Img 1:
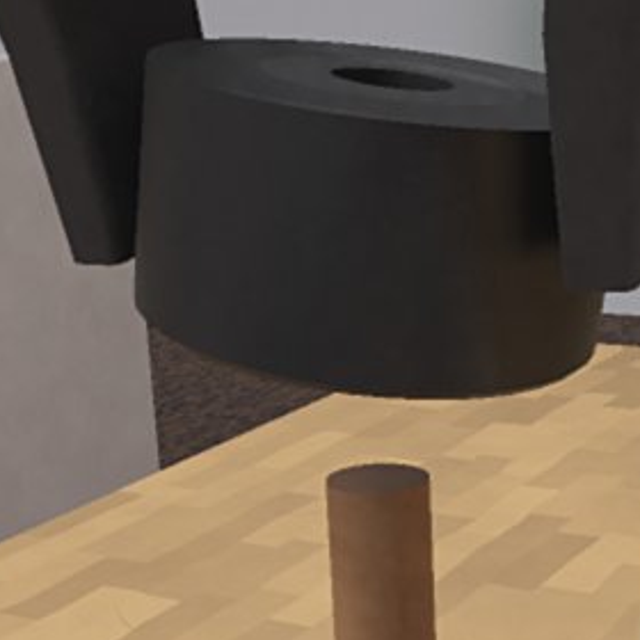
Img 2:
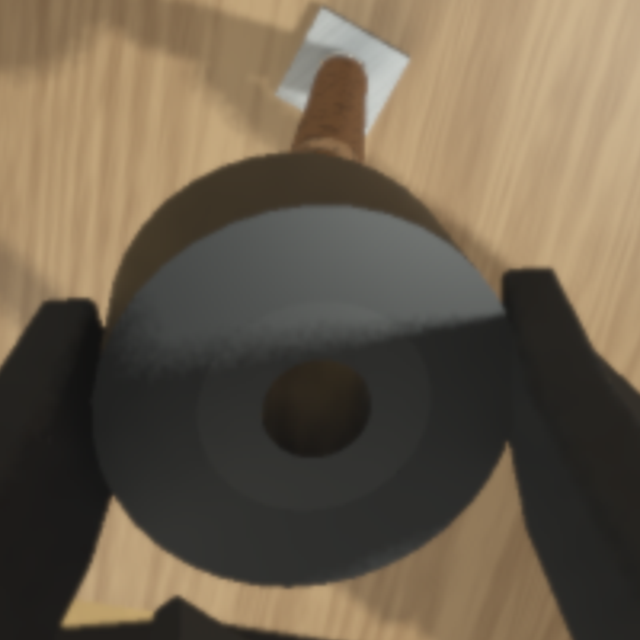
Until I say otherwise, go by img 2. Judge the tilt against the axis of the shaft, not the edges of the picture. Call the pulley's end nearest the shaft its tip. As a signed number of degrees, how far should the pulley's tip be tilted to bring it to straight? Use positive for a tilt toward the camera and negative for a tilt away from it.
+2°
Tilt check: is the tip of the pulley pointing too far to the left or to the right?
left
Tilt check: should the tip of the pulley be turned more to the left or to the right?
right
